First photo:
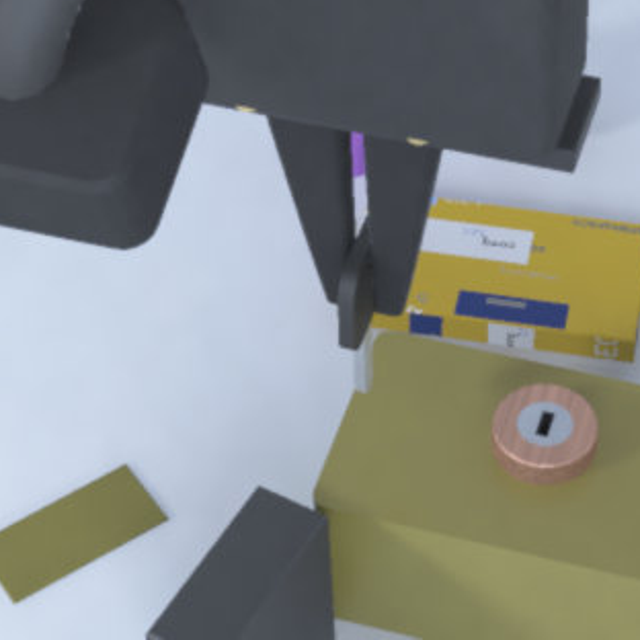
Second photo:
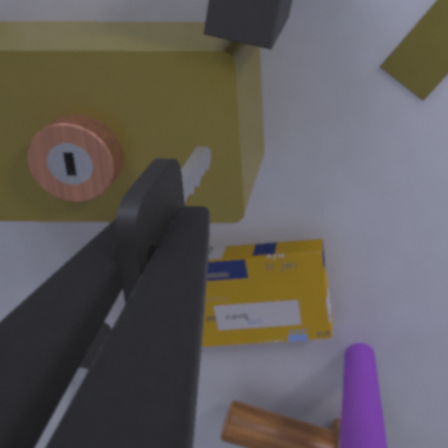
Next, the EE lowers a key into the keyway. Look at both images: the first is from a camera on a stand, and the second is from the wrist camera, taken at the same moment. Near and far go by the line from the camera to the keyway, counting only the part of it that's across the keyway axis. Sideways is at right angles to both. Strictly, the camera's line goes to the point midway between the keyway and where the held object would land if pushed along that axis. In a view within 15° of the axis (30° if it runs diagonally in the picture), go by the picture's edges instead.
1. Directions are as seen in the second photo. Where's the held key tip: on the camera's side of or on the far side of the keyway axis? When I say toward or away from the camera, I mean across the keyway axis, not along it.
camera's side
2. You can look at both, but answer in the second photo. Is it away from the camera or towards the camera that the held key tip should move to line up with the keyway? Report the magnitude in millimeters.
away, 32 mm
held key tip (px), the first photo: (364, 388)
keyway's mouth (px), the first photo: (545, 423)
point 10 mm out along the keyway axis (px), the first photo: (546, 395)
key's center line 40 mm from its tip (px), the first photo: (363, 267)
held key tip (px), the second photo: (206, 153)
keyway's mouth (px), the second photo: (70, 164)
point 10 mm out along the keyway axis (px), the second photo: (50, 181)
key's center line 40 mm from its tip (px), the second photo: (147, 246)
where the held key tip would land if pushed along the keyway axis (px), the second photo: (212, 141)
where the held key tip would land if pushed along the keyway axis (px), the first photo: (364, 409)
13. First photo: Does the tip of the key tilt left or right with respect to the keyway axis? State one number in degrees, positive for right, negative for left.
-1
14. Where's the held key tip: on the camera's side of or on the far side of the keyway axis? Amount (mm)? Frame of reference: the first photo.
far side, 4 mm
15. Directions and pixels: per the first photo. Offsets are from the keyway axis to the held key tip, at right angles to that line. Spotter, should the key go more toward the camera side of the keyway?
Yes
